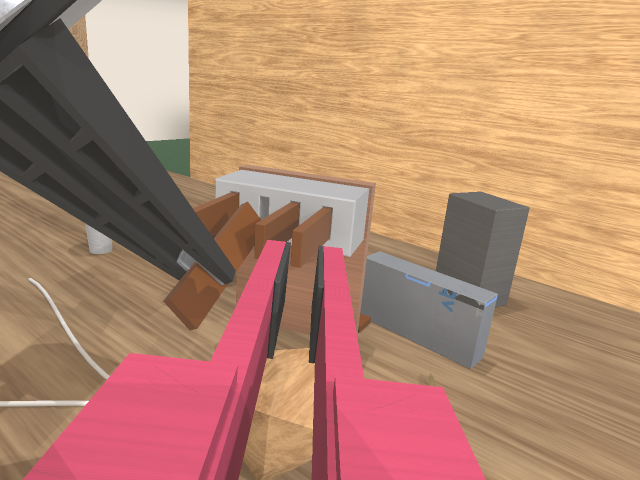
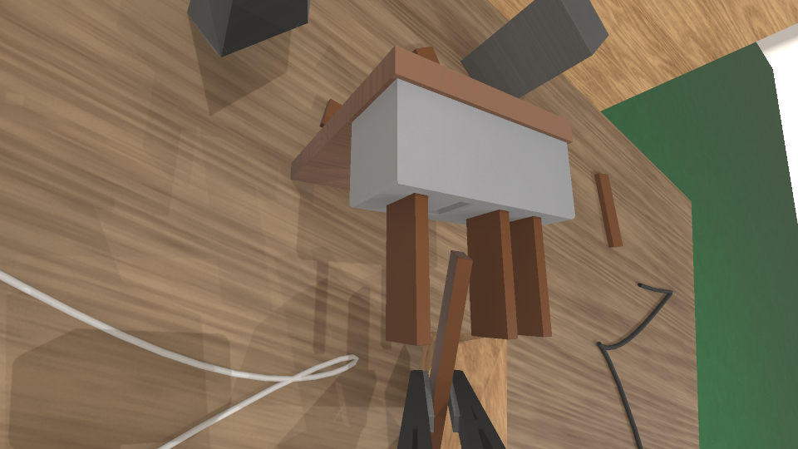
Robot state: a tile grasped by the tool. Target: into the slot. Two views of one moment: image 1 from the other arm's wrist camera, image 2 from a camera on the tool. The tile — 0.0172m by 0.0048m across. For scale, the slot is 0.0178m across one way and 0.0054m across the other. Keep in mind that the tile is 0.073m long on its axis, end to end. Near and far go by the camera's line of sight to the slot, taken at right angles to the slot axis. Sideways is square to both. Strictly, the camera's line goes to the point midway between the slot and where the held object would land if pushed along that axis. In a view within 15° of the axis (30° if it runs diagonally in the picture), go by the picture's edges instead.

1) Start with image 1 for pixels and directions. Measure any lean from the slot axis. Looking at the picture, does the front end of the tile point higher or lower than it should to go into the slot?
higher
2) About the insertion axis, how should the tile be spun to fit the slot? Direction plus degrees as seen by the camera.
CW 32°
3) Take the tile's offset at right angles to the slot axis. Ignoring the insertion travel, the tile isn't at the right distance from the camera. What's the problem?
It's too close to the camera.
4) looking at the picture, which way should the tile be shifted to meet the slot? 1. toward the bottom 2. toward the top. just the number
1
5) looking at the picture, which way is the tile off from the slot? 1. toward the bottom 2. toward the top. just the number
2
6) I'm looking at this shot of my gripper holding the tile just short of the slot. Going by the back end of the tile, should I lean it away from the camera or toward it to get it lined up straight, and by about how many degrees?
Toward the camera, 10°
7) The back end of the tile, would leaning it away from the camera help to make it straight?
No
